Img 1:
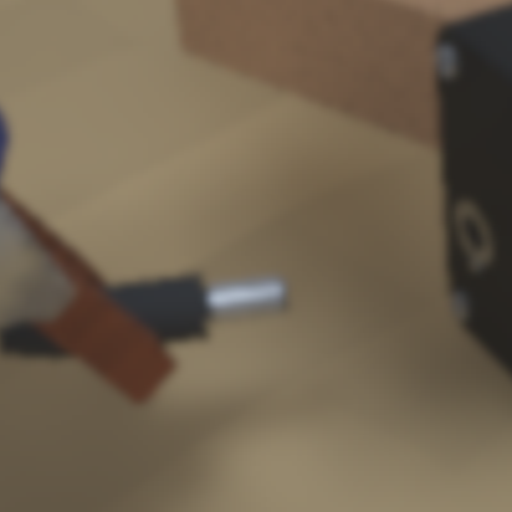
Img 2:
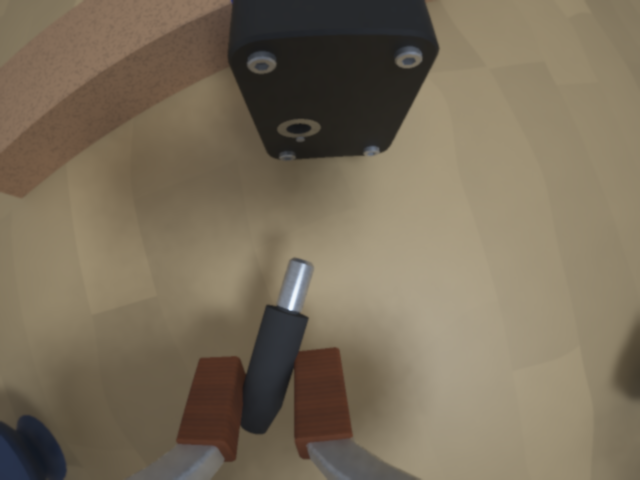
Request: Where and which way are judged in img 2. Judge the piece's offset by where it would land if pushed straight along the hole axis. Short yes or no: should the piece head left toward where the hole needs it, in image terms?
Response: No
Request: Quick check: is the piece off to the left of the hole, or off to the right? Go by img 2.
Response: It's off to the left.
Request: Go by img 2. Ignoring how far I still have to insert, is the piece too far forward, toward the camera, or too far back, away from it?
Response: It's too far forward.
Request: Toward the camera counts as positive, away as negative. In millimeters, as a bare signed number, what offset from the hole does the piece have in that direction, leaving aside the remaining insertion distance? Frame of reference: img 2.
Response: 1.1
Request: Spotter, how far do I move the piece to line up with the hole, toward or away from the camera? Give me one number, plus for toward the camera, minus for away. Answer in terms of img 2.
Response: -1.1 mm
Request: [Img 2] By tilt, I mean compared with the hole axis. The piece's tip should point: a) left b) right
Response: a
